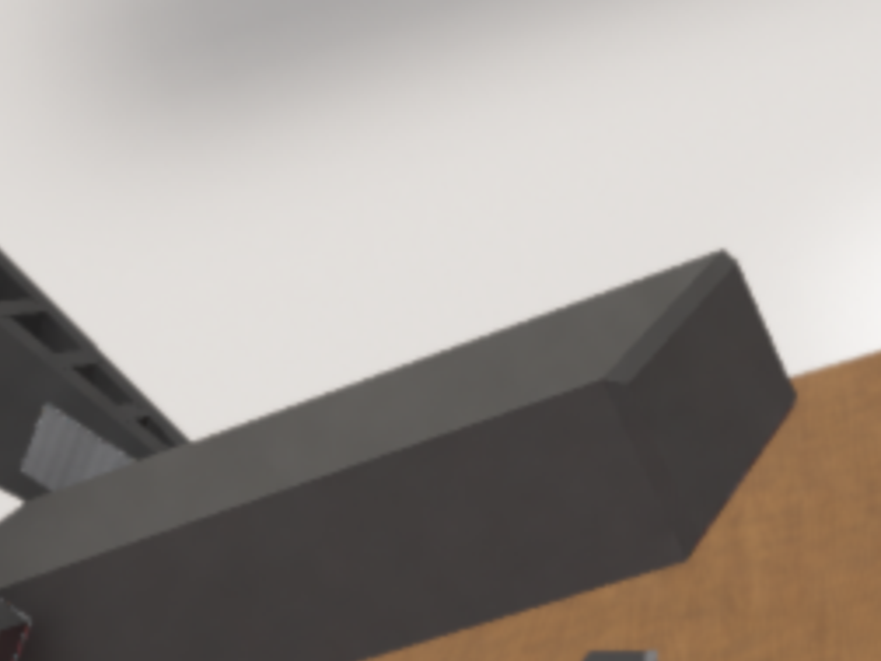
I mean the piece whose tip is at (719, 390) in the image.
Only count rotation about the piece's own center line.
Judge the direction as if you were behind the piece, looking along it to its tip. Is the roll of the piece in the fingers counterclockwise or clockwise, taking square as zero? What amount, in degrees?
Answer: 16° clockwise
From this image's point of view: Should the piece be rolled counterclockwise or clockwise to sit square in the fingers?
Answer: clockwise
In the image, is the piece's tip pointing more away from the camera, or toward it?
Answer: toward
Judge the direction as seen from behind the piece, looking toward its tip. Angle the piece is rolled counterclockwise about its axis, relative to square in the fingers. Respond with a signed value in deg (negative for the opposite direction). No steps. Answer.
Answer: -16
